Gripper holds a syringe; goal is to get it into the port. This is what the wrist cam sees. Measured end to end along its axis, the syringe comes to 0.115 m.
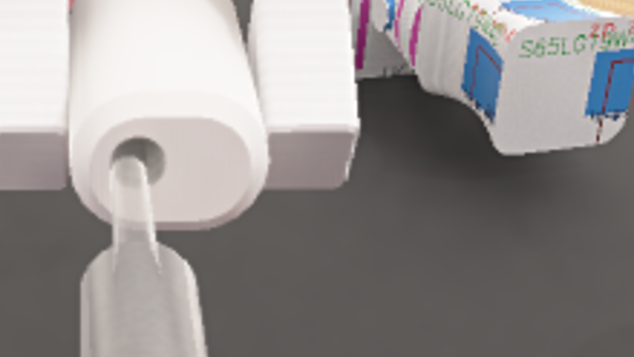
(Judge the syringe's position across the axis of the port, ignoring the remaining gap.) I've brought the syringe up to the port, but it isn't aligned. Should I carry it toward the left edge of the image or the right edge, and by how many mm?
The right edge, 1.0 mm

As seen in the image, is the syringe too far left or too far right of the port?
Too far left

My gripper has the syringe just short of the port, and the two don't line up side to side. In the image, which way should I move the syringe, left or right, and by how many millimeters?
Right, 1.0 mm

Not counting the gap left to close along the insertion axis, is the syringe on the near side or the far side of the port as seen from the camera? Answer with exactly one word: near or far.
near
